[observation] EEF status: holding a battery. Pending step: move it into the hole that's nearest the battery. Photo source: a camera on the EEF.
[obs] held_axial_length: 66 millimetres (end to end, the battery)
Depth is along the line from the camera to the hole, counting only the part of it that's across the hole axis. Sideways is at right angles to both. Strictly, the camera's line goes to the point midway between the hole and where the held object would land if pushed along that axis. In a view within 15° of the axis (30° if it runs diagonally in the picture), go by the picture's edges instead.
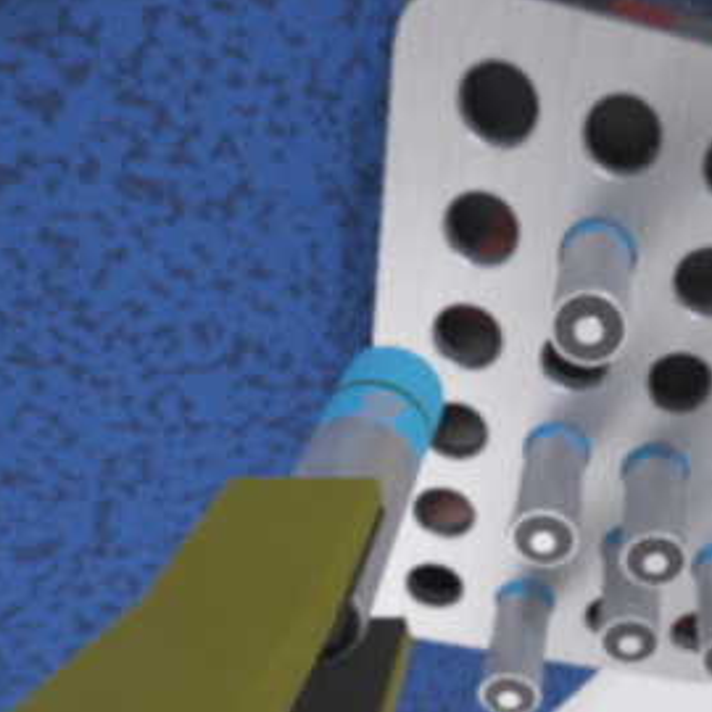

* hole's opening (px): [481, 230]
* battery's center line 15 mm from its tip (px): [377, 430]
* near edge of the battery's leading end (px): [412, 349]
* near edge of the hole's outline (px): [495, 197]
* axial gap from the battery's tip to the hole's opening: 88 mm
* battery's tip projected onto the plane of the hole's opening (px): [465, 230]
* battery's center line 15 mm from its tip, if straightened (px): [377, 430]
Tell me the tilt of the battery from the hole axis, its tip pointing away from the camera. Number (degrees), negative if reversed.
0
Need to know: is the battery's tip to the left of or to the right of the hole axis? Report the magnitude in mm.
left, 4 mm
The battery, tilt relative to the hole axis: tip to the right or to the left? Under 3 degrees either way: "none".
none
